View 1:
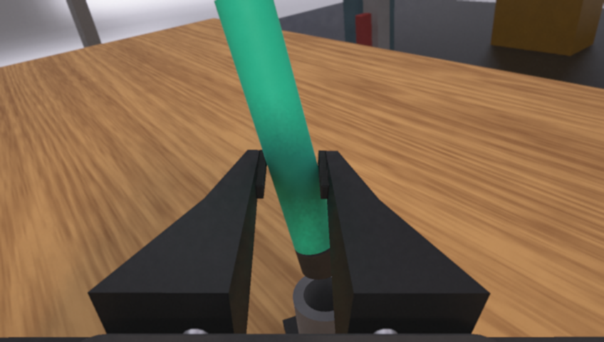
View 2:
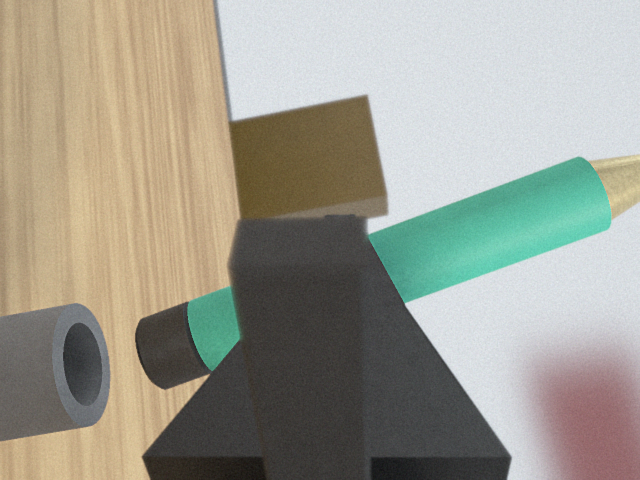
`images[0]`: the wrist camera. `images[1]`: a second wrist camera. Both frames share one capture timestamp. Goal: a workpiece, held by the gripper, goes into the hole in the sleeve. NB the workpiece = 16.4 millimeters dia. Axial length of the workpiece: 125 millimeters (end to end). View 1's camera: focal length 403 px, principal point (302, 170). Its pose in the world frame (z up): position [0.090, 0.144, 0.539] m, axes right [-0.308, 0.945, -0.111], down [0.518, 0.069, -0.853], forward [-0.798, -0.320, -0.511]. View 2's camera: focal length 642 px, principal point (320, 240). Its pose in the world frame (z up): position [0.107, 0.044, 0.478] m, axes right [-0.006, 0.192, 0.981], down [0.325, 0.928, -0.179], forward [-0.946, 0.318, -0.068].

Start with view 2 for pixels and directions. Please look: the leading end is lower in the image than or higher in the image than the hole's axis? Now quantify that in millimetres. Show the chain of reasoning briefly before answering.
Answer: Leading end at (151, 354), hole at (83, 363)
Gap along the axis ≈ 15.6 mm
Pushed straight in, it lands at (82, 366)
Its miss has a component of 2.7 px toward the bottom of the picture
Scale that way ≈ 4.58 px/mm
Offset = 2.7 / 4.58 = 0.6 mm
Final answer: lower, 0.6 mm

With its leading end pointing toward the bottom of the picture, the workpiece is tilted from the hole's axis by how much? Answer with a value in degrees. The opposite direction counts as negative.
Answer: 10

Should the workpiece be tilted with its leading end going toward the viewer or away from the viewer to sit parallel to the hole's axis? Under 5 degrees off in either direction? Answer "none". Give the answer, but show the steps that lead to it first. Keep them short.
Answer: If it were straight, the workpiece would be seen about 70° from end-on
It's seen about 69° from end-on
Its rear end leans 70 - 69 = 1° toward the viewer, so its leading end points away from the viewer
Final answer: none

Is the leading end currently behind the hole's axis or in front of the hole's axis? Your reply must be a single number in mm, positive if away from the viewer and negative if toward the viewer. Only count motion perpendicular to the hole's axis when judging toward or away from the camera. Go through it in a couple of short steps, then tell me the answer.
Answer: View 2: leading end at (151, 354), hole at (83, 363)
View 1: leading end at (322, 266), hole at (325, 293)
Let g be the gap along the axis, d the offset away from view 2's camera, and s the offset downward in view 2
s ≈ 0.6 mm
In view 2 it looks 13.8 mm out along the axis: 0.9 g + 0.43 d = 13.8
In view 1 it looks 0.0 mm across the axis (right is positive): 0.72 d + 0.69 s = 0.0
Solving: g = 15.6 mm, d = -0.6 mm
Final answer: -0.6

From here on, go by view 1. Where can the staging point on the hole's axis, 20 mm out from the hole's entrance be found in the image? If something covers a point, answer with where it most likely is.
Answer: (321, 256)

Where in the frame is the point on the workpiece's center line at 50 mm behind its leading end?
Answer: (288, 149)

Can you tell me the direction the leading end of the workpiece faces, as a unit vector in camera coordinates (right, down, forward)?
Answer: [0.25, 0.88, 0.41]

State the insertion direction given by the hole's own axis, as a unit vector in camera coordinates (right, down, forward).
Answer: [0.11, 0.85, 0.51]

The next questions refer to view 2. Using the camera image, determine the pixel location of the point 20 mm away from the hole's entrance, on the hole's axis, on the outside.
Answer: (171, 348)

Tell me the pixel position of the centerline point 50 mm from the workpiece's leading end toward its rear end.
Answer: (366, 275)

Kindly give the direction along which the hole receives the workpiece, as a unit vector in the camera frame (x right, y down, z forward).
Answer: [-0.98, 0.18, 0.07]

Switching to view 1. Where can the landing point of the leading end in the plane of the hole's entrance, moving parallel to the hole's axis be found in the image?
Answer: (326, 295)

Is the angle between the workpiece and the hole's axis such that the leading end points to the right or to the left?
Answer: right

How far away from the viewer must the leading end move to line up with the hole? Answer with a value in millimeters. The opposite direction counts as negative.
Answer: 0.8

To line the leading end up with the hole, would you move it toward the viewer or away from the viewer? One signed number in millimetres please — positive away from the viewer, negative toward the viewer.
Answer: 0.8
